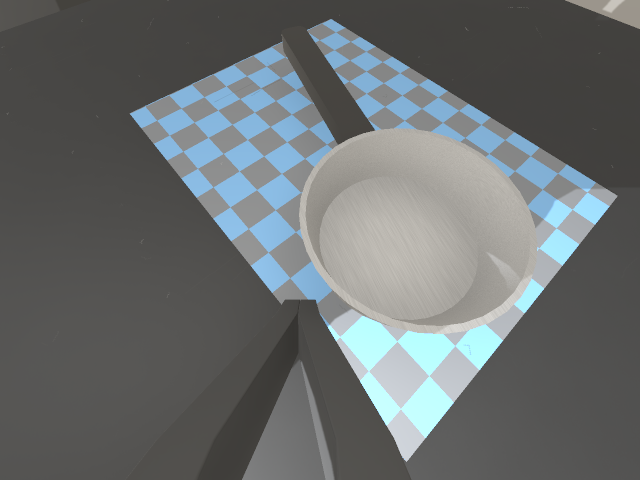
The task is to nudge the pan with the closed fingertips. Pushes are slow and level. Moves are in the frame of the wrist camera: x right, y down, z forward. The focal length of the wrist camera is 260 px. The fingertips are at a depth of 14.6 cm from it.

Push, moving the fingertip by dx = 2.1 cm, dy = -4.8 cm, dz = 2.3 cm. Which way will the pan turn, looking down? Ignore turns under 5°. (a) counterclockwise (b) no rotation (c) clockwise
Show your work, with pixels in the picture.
The push goes from (300, 317) to (335, 233).
In the picture, it goes mostly up.
The center of mass is at (391, 214). Projected to the push's height, it's at (390, 218).
The push's line passes left of the center of mass.
Pushing up, left of the center of mass, turns it clockwise.
Answer: c

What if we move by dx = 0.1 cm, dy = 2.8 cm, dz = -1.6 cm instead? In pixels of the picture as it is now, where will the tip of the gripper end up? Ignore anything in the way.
(300, 383)
